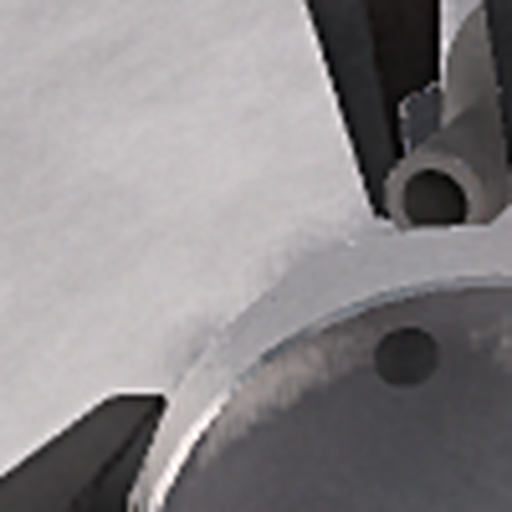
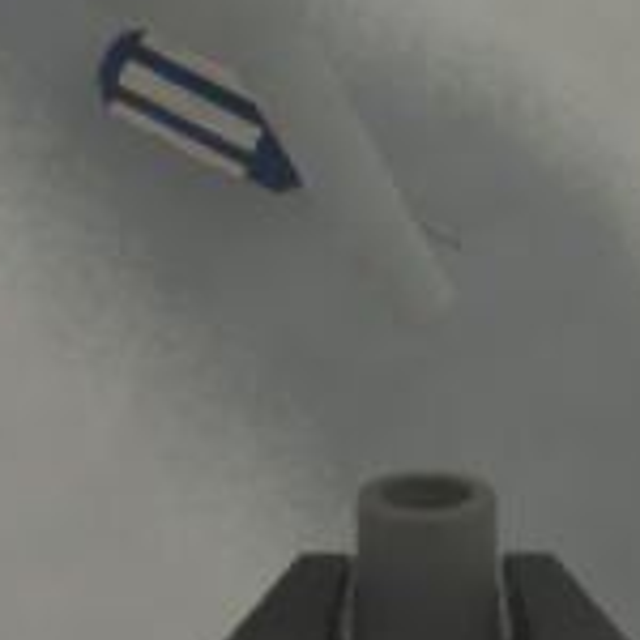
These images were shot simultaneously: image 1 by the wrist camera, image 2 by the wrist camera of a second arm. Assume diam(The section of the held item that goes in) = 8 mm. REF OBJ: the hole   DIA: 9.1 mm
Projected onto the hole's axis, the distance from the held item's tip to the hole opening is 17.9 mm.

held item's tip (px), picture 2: (426, 314)
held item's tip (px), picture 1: (377, 253)

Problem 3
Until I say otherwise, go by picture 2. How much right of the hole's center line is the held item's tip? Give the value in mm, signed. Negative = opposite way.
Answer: 0
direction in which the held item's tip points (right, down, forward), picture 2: [0.50, 0.86, 0.10]
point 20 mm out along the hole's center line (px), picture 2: (426, 292)
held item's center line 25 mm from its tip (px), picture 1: (402, 343)
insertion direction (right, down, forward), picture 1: [0.36, -0.24, 0.90]
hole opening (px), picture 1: (434, 203)
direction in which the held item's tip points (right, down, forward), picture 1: [-0.16, -0.23, 0.96]

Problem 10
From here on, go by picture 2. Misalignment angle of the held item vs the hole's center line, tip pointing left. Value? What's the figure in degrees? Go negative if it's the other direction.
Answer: -29.9

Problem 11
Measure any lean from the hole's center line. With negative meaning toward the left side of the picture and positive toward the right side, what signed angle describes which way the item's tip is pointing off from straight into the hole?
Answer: +29.9°

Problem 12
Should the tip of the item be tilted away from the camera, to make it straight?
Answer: Yes

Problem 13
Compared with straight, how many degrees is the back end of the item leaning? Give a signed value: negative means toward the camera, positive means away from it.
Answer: +2.2°
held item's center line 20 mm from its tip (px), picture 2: (320, 131)
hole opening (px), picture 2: (426, 493)
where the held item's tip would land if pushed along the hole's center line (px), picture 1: (434, 202)
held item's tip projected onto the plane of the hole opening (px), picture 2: (426, 493)
